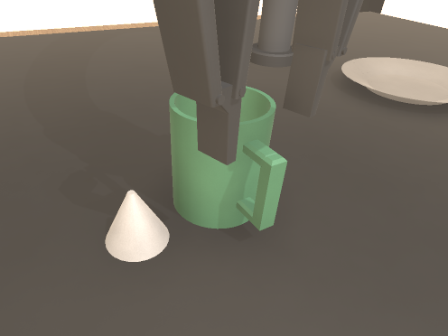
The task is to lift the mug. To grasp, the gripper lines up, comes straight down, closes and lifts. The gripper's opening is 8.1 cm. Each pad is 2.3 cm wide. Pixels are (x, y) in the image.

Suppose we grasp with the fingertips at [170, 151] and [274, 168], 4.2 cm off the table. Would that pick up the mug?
Yes
